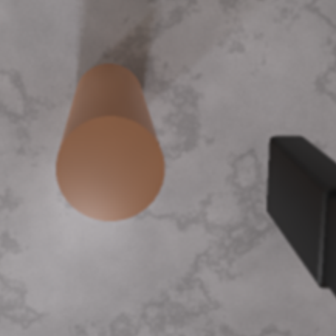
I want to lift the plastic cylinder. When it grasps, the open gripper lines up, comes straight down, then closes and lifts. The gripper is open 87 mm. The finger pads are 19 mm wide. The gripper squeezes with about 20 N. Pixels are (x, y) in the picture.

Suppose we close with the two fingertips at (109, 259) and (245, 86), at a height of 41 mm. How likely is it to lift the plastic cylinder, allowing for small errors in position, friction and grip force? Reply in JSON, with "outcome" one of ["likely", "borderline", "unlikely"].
{"outcome": "unlikely"}
